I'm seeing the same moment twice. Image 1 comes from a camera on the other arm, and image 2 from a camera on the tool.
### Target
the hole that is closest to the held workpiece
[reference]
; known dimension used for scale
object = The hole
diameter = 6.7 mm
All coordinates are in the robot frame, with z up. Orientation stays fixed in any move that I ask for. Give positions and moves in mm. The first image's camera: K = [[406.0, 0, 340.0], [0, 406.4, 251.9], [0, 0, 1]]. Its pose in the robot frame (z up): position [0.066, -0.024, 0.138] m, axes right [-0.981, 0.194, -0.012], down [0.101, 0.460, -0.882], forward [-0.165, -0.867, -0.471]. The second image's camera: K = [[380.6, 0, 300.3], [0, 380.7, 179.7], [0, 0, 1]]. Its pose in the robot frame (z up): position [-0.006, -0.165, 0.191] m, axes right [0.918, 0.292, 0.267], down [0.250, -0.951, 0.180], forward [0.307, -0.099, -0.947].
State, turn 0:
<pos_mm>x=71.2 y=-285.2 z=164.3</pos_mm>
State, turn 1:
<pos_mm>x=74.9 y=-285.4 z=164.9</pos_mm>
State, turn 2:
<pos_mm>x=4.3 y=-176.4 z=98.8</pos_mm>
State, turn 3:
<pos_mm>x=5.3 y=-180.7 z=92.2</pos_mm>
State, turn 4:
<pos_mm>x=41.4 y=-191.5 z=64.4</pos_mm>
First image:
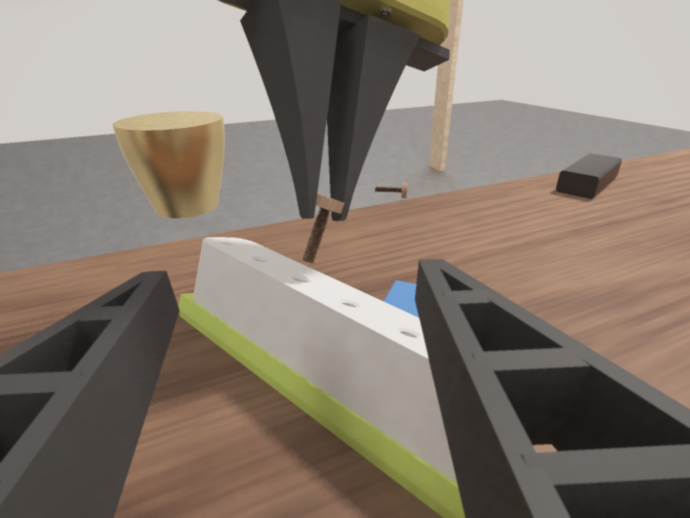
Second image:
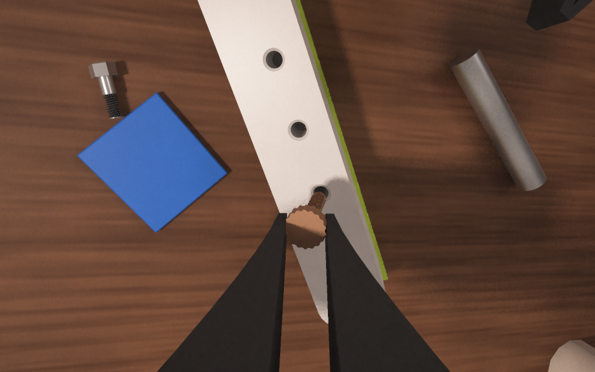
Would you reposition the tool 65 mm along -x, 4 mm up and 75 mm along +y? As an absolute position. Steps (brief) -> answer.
Now at x=41.4 y=-191.5 z=64.4
Move by x=-65.0 y=75.0 z=4.0
x: 41.4 - 65.0 = -23.6
y: -191.5 + 75.0 = -116.5
z: 64.4 + 4.0 = 68.4
So: x=-23.6 y=-116.5 z=68.4
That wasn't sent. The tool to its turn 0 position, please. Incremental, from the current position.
x=29.8 y=-93.7 z=99.9
